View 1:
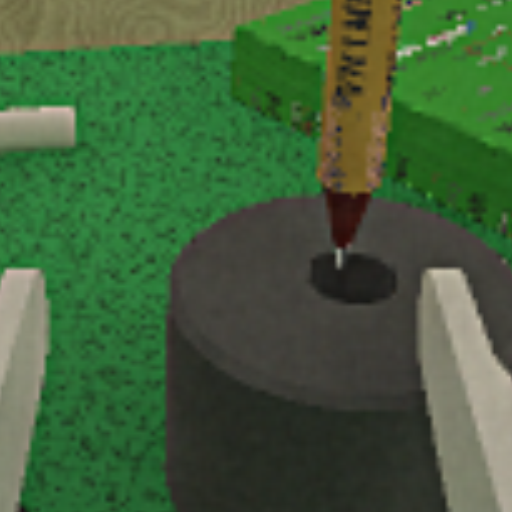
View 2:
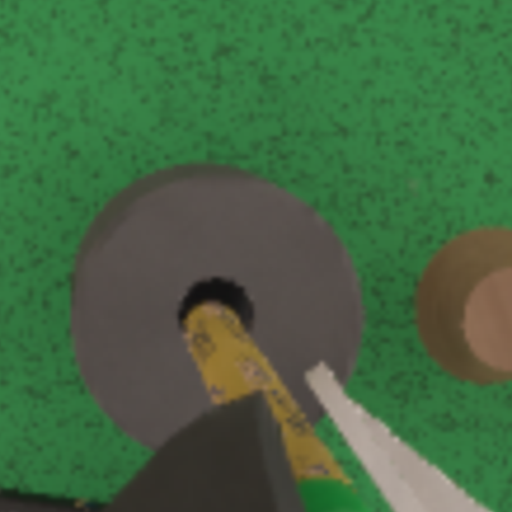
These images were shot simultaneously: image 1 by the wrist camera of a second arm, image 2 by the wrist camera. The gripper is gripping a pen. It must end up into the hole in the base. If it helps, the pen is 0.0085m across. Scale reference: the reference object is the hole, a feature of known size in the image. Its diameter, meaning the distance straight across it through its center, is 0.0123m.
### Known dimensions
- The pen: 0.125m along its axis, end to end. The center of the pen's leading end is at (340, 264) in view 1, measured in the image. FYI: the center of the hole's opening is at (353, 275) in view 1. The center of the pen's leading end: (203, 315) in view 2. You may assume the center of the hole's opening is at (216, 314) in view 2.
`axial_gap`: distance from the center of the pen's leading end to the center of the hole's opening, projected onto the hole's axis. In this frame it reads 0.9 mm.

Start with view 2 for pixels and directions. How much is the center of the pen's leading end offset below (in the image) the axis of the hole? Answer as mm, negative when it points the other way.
0
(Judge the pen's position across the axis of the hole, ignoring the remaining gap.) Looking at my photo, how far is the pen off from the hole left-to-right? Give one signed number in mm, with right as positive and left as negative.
-2 mm
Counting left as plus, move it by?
-2 mm
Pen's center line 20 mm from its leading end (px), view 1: (354, 131)
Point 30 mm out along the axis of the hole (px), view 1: (376, 71)
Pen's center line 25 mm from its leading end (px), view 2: (219, 343)
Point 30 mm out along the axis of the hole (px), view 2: (237, 348)
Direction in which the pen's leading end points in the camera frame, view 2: [-0.10, -0.25, 0.96]
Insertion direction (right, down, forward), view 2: [-0.10, -0.25, 0.96]
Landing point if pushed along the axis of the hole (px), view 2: (203, 314)
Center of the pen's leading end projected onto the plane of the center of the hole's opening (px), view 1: (339, 270)
